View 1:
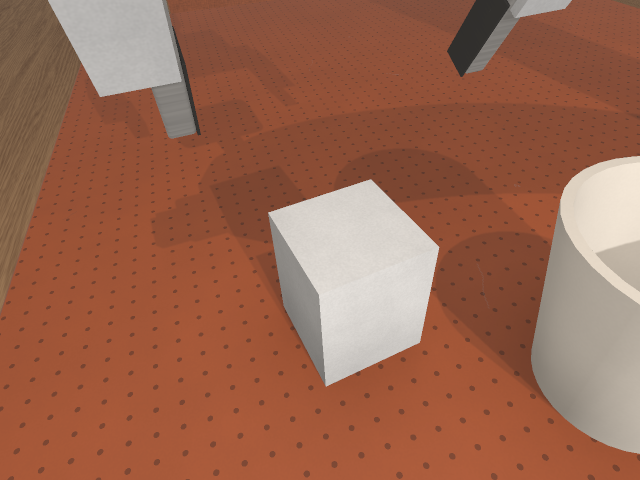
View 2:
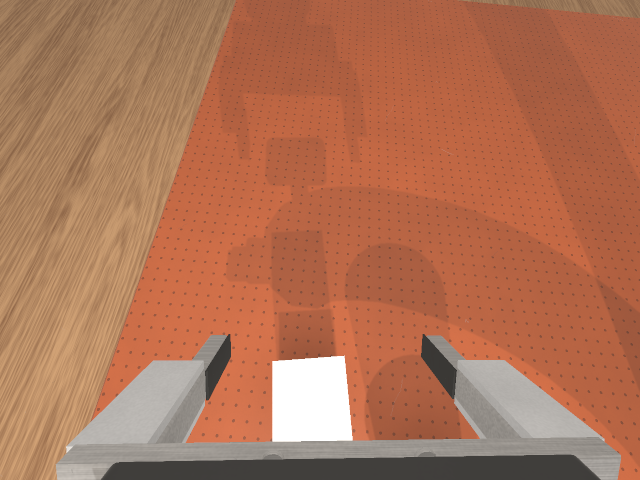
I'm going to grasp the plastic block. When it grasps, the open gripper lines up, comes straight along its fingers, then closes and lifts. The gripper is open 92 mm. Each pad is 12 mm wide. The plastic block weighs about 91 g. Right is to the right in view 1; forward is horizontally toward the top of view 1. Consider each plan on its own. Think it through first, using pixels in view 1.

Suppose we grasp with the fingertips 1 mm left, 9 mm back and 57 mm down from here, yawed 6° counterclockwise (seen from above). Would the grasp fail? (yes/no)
Open fingertips: (227, 276) and (426, 198)
Their height above the table: 35 mm
Way in: clear.
The fingers overlap it by 26 mm from their tips.
Width at the pads: 43 mm
Once gripped, the pads press on it head-on.
Weight: about 91 g
Center of mass: (348, 281)
The pads can hold that.
Answer: no

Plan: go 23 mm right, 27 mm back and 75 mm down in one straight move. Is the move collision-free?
Path of the gripper's tip: (334, 89) to (396, 296)
Height above the table: 91 mm to 16 mm
After 55 mm, a finger hits the cup at (605, 162).
Answer: No

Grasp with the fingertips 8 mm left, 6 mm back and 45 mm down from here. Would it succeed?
Open fingertips: (201, 240) and (419, 178)
Their height above the table: 47 mm
Way in: clear.
The fingers overlap it by 12 mm from their tips.
Width at the pads: 42 mm
Once gripped, the pads press on it head-on.
Weight: about 91 g
Center of mass: (348, 281)
The pads can hold that.
Answer: Yes.
